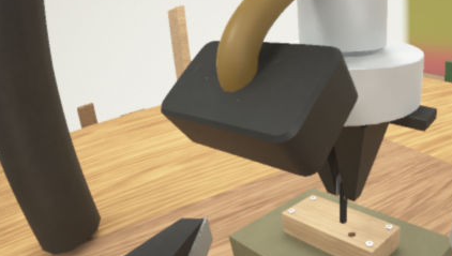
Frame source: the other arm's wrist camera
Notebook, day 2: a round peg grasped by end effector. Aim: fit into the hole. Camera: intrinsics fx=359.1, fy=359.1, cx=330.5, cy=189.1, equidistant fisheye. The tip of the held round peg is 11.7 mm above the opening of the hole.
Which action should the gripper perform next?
Swing the round peg's tail end 3° left and 6° farther from the camera, pivoting on its leading end. Move the round peg 5 mm right and 2 mm farther from the camera. Then push it straight in.

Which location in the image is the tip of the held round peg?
(343, 221)

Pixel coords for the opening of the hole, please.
(351, 234)

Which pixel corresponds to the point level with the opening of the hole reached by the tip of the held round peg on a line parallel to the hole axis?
(343, 236)

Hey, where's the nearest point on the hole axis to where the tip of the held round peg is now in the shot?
(351, 219)
